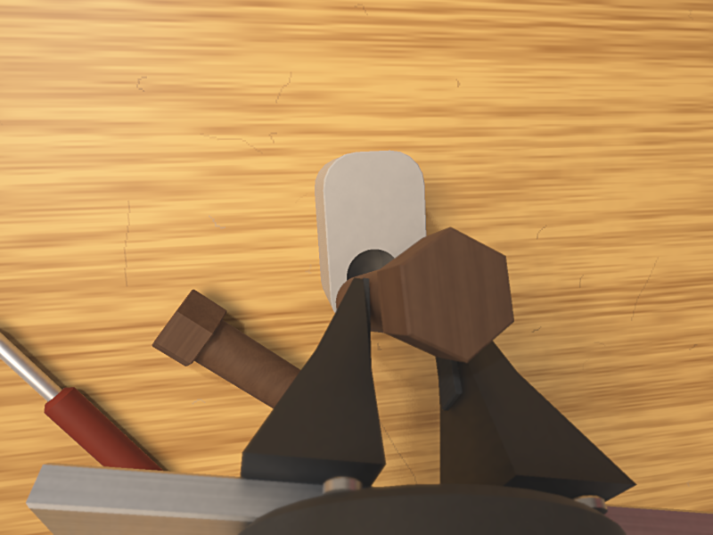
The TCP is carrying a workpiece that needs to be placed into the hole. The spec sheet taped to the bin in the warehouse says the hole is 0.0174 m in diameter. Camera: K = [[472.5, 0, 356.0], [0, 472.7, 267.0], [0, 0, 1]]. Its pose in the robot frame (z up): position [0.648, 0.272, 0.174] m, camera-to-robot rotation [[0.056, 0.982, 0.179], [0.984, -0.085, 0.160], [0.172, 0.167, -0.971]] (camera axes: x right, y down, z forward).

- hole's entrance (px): [374, 276]
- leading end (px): [362, 303]
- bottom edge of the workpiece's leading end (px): [364, 330]
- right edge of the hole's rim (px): [400, 275]
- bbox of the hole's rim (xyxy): [346, 249, 400, 303]
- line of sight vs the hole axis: 16.2°
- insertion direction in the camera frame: [-0.17, -0.17, 0.97]
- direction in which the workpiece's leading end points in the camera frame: [-0.26, 0.10, 0.96]
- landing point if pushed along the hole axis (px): [359, 299]

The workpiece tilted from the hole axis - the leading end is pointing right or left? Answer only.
left

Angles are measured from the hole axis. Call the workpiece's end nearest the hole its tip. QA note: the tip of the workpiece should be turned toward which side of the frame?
Right

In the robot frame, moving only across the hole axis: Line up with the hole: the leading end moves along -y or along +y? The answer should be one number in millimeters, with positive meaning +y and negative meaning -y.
5

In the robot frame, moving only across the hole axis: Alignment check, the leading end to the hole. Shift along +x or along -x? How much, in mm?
-x, 7 mm

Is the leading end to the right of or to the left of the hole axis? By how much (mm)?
left, 5 mm

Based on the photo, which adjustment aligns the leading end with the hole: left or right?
right

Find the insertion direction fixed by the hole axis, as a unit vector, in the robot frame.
[0.00, 0.00, -1.00]

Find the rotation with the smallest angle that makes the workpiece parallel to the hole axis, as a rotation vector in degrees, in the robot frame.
[7, 15, 0]

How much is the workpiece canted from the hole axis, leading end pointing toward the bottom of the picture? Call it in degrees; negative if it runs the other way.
15.0

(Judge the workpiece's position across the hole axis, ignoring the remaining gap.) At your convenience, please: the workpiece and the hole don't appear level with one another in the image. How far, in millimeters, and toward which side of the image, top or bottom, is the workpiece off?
Toward the bottom, 7 mm

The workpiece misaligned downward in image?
Yes

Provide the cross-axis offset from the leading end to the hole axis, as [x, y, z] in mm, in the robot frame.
[-6.8, 5.1, 0.0]
